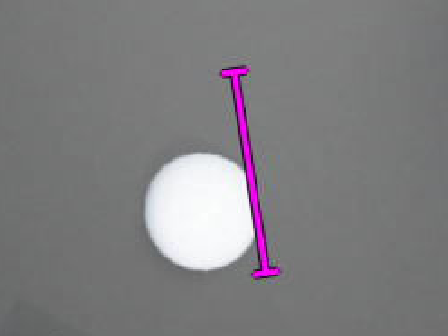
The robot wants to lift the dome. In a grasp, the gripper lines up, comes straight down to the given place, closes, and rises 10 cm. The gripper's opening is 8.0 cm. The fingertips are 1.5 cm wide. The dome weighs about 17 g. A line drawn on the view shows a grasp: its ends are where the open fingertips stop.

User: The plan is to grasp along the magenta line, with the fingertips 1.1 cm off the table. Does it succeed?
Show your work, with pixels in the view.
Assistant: Open fingertips: (234, 72) and (265, 272)
Way in: clear.
The fingers overlap it by 0.7 cm from their tips.
They meet a corner or a slope.
That's too steep for friction to hold.
Answer: No
